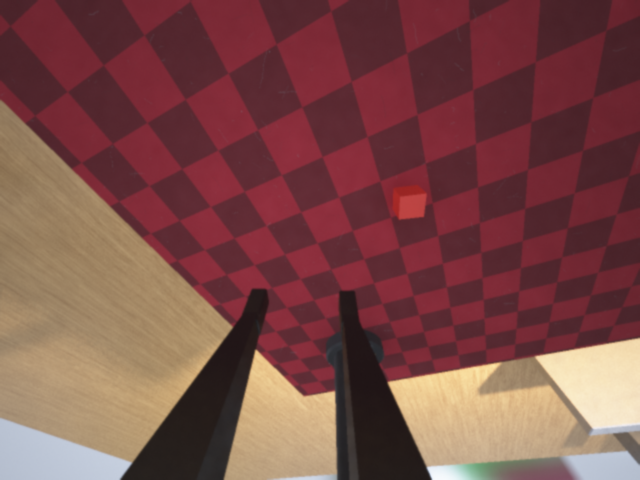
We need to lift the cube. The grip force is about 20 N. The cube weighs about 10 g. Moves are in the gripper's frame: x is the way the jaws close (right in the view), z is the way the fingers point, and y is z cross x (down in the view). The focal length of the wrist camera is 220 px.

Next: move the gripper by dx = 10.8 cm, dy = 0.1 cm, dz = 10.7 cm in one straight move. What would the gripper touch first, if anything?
The cube

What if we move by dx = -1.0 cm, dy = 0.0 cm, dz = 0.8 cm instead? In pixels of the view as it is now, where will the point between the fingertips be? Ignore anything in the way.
(286, 285)

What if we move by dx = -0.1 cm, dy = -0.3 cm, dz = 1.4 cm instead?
(302, 274)

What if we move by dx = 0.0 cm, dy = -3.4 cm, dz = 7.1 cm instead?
(310, 190)

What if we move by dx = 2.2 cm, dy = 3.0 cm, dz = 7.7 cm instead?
(336, 255)
